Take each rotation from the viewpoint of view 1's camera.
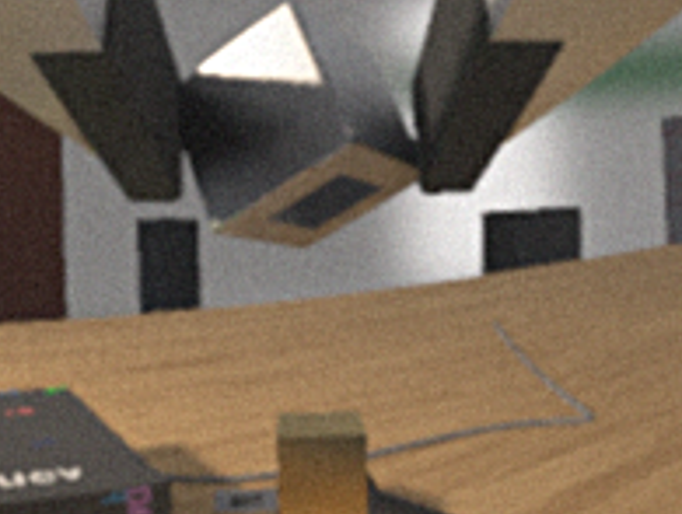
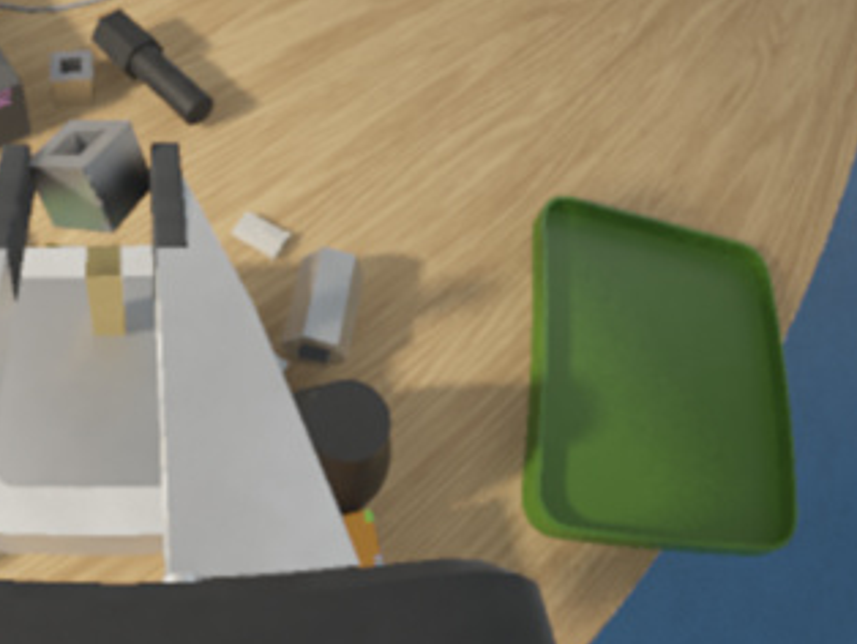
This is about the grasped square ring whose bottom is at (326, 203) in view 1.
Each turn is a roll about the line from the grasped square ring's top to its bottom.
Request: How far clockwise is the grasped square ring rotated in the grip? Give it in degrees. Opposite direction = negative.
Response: -34

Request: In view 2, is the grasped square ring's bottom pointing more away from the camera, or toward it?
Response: Away
